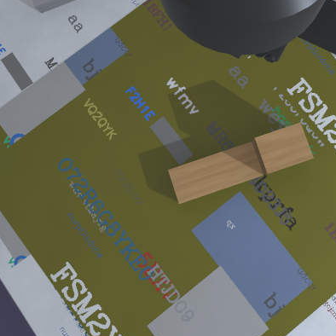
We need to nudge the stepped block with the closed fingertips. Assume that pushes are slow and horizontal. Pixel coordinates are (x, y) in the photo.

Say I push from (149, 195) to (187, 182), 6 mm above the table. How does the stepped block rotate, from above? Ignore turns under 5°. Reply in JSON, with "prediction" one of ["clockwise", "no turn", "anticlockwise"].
{"prediction": "no turn"}

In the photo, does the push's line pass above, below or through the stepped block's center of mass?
Through it

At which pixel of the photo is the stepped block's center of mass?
(252, 160)

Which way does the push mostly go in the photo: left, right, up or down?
right
